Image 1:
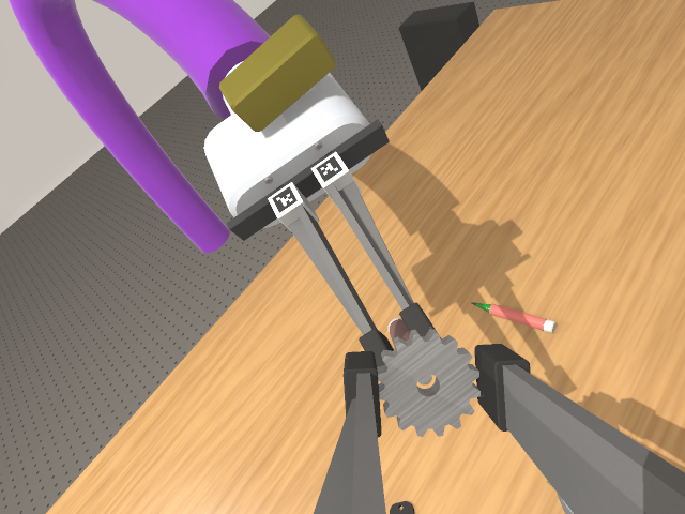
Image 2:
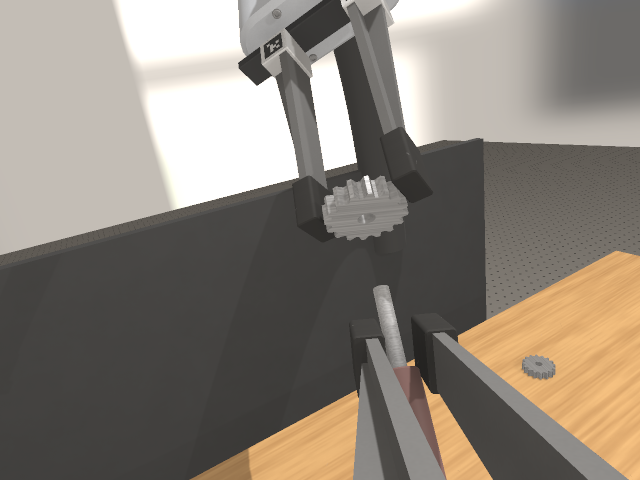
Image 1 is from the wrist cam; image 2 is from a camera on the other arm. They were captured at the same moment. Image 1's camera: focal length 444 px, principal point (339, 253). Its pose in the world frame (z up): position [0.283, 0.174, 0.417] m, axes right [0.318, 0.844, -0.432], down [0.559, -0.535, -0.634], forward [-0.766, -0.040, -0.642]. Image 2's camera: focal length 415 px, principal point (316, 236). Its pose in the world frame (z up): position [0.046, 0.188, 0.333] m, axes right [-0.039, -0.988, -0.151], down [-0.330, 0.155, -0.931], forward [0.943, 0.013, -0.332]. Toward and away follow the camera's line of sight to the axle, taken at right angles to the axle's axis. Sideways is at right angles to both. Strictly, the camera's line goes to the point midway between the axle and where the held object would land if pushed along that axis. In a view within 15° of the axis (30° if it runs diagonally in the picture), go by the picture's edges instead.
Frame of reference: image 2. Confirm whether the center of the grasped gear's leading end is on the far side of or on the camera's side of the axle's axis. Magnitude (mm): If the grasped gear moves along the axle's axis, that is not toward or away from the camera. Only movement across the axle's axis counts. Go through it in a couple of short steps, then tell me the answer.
Image 2: leading end at (366, 218), axle at (380, 288)
Image 1: leading end at (424, 377), axle at (424, 377)
Let g be the gap along the axis, d the offset away from image 2's camera, and s the offset to the right in image 2
s ≈ 0.5 mm
In image 2 it looks 27.5 mm out along the axis: 0.93 g - 0.37 d = 27.5
In image 1 it looks 0.1 mm out along the axis: 0.31 g + 0.95 d - 0.04 s = 0.1
Solving: g = 26.2 mm, d = -8.4 mm
So: Camera's side, 8.4 mm
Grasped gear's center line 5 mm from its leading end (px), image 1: (426, 382)
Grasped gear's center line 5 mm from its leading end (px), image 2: (364, 208)
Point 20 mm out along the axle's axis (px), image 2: (370, 242)
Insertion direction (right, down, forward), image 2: [0.13, 0.86, -0.50]
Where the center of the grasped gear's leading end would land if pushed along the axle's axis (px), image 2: (380, 279)
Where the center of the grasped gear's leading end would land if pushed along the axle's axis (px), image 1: (414, 358)
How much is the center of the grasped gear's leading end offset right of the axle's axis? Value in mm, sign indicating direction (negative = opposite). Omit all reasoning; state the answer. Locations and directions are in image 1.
-0.1
